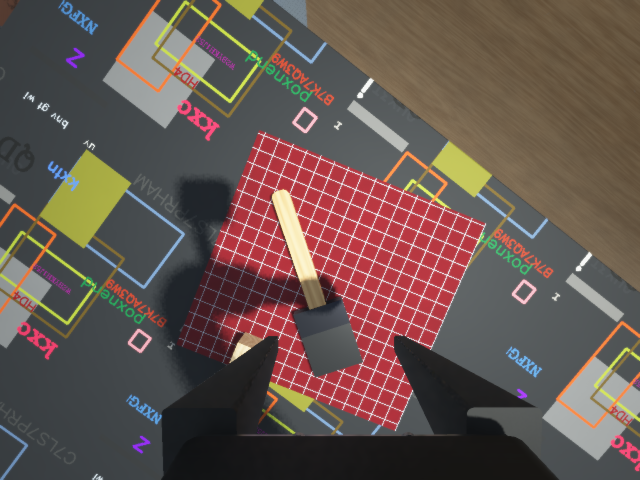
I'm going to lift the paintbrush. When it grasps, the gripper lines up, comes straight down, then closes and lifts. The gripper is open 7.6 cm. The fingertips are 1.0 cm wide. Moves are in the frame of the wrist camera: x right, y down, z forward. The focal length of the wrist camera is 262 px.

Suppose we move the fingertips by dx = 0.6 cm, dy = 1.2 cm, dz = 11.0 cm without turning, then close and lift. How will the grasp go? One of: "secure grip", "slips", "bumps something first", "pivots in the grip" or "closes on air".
bumps something first

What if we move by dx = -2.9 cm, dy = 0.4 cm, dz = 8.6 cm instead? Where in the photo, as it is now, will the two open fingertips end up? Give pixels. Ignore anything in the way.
(262, 313) and (339, 312)

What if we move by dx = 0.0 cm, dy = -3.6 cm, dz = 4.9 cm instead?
(287, 277) and (377, 277)

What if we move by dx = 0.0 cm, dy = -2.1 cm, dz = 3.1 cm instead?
(284, 300) and (382, 300)
